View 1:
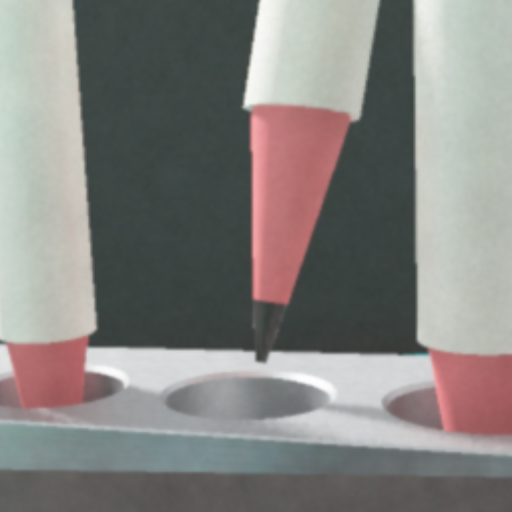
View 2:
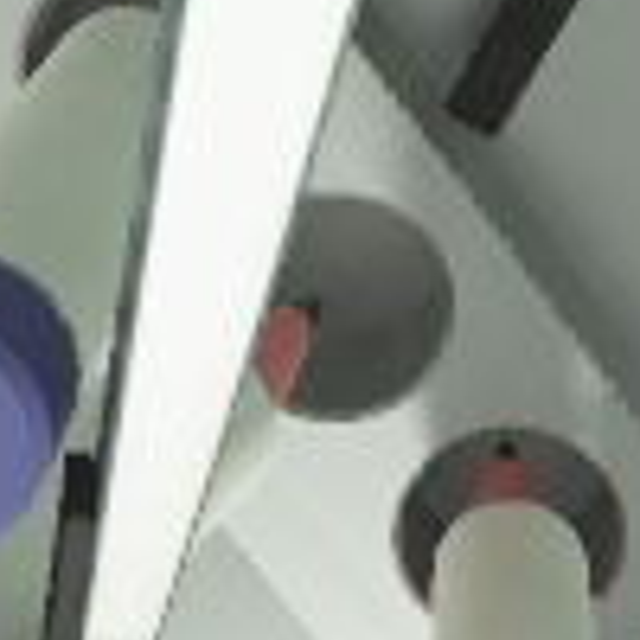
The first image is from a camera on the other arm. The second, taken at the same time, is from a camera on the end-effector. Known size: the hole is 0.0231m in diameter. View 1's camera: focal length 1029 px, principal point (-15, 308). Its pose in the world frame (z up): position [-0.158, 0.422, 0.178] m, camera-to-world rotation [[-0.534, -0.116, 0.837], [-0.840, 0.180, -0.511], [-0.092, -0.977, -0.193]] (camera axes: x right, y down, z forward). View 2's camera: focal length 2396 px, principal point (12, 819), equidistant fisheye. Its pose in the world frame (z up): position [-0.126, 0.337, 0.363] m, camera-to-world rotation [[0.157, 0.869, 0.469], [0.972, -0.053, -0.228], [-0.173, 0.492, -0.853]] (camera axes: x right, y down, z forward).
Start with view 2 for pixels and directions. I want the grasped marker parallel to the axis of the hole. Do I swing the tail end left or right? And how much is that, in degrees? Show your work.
Leading end at (316, 304)
50 mm back along its center line: (124, 480)
If it were straight, that would be at (279, 493)
The difference has a component of 155.4 px left
At about 12.69 px/mm, that's 155.4 / 12.69 = 12.2 mm
Its tail end leans asin(12.2 / 50) = 14° that way, so its leading end points right
=> right, 14°
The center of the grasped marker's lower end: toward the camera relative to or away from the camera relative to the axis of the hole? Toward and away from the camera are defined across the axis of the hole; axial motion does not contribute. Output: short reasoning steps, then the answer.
View 2: leading end at (316, 304), hole at (332, 307)
View 1: leading end at (260, 362), hole at (246, 393)
Let g be the gap along the axis, d the offset away from view 2's camera, and s the offset to the right in view 2
s ≈ -1.6 mm
In view 2 it looks 0.0 mm out along the axis: 0.3 g + 0.95 d + 0.01 s = 0.0
In view 1 it looks 4.3 mm out along the axis: 0.96 g + 0.25 d - 0.14 s = 4.3
Solving: g = 4.6 mm, d = -1.4 mm
=> toward
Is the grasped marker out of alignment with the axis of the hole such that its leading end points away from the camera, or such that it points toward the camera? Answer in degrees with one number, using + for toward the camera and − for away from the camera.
2
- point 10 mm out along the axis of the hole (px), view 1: (243, 325)
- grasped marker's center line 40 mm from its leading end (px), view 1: (306, 78)
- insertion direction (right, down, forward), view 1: [0.09, 0.98, 0.19]
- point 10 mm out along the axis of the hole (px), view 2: (327, 338)
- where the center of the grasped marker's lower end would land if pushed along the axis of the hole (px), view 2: (318, 290)
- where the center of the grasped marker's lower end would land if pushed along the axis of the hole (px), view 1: (262, 394)
